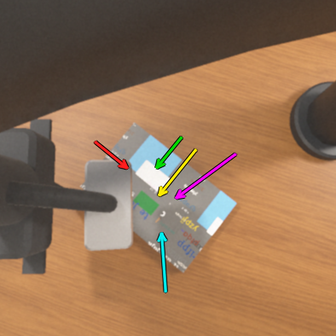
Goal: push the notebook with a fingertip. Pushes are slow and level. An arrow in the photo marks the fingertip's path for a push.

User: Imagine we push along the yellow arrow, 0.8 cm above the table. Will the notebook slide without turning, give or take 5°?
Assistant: Yes

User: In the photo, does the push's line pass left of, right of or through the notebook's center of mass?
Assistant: Through it

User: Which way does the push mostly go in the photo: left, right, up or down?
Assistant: down

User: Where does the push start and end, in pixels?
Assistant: From [195, 150] to [159, 194]
